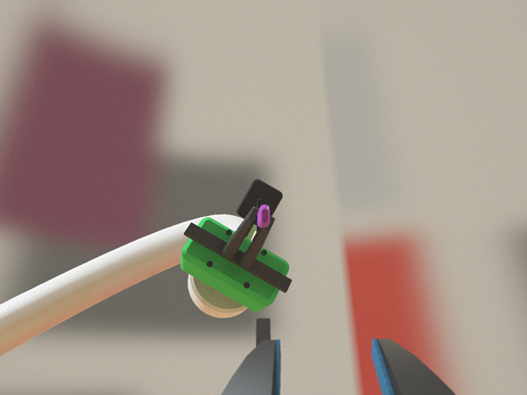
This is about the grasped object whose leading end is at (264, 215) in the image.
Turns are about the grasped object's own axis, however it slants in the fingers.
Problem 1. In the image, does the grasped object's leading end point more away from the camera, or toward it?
toward
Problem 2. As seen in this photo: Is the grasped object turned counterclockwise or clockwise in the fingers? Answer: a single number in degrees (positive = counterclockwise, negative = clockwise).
30
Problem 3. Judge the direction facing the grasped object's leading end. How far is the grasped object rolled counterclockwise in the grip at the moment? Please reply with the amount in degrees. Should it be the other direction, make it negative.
30
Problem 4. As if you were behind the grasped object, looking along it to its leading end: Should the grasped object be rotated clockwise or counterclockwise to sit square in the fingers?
counterclockwise
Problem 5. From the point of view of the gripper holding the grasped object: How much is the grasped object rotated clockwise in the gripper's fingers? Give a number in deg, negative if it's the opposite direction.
30
